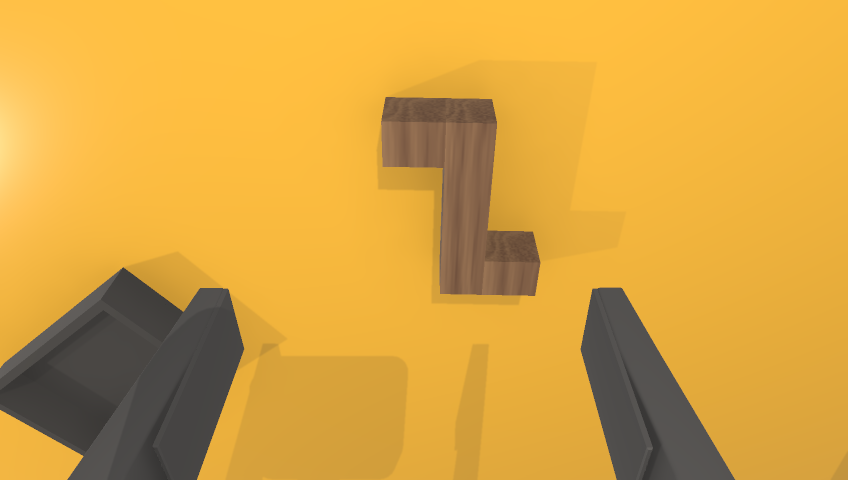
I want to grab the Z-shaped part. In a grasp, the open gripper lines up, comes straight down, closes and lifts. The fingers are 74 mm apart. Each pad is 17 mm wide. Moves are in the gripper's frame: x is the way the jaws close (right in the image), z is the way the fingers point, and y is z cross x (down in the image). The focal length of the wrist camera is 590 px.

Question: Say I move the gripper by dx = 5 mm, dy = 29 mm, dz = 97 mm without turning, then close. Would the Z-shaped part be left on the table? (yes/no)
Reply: no

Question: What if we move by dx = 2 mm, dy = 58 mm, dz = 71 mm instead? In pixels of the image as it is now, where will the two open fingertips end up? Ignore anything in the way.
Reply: (327, 304) and (528, 304)

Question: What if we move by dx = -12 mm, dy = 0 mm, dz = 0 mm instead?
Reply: (182, 319) and (529, 319)
